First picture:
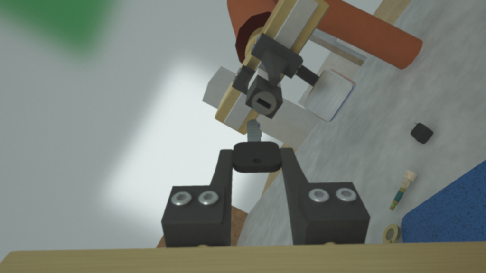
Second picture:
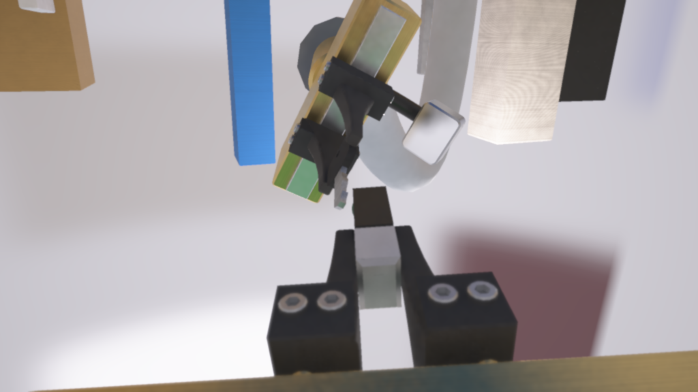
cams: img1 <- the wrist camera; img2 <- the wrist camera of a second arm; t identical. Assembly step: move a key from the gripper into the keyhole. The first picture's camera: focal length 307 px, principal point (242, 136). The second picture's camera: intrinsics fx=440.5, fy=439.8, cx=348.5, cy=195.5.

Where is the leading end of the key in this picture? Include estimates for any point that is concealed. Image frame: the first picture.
(253, 121)
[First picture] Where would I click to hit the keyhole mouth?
(264, 103)
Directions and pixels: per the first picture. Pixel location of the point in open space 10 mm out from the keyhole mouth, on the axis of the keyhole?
(263, 109)
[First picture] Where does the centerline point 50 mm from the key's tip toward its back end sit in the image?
(257, 169)
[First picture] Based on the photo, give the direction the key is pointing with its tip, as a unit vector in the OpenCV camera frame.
[0.00, -0.47, 0.88]
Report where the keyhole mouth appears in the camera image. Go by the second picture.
(370, 208)
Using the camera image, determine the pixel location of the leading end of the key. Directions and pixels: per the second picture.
(341, 204)
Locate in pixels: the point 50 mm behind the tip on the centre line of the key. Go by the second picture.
(341, 151)
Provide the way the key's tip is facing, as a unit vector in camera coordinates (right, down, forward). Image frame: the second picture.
[0.02, 0.51, -0.86]
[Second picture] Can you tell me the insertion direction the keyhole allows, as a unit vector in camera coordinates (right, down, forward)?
[0.01, 0.44, -0.90]
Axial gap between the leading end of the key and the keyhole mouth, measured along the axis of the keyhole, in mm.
5 mm
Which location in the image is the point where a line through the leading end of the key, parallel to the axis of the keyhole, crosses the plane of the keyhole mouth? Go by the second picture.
(341, 210)
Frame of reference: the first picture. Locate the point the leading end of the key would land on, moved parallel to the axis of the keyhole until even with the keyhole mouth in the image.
(254, 118)
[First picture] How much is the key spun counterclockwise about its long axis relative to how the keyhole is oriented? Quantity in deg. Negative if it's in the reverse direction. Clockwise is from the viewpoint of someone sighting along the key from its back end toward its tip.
+32
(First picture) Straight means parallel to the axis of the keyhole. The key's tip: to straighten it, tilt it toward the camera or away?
Away, by 2°.
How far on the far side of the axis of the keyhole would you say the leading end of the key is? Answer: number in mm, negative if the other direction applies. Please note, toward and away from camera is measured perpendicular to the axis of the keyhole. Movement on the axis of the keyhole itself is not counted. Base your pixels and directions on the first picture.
+10
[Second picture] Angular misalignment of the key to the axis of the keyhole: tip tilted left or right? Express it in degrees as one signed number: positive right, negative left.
0
